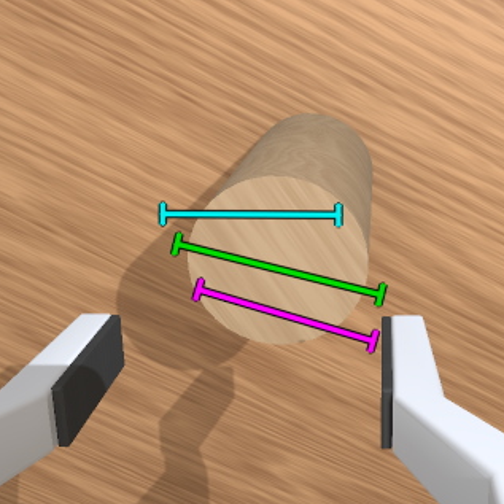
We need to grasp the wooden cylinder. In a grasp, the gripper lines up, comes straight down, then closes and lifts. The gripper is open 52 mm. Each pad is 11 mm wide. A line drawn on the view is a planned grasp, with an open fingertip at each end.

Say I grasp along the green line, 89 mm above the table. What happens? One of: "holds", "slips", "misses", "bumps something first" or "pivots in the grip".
misses
